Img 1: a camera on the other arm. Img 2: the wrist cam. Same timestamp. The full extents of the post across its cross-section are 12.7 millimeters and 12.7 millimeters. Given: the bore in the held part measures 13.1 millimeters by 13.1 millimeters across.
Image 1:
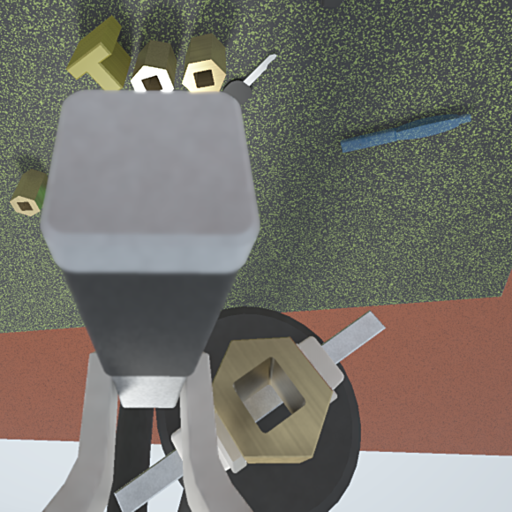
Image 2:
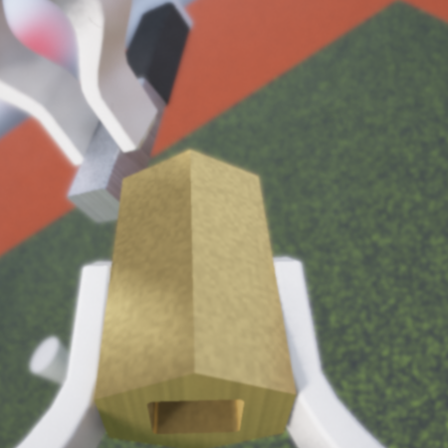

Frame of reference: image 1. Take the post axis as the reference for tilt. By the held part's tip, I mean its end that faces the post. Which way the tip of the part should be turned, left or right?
It should be turned to the right.
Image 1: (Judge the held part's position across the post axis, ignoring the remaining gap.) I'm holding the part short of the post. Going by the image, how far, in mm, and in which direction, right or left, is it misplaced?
29.7 mm, right
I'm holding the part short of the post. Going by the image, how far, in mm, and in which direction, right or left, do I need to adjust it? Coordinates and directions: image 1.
29.7 mm, left
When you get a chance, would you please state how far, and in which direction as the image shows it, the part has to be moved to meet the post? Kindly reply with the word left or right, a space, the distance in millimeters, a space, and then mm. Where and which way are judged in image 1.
left 29.7 mm
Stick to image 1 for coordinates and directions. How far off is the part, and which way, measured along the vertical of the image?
2.5 mm toward the bottom
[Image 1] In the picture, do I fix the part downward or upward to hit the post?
Fix it upward in the picture.
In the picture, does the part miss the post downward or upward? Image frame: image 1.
It misses downward in the picture.
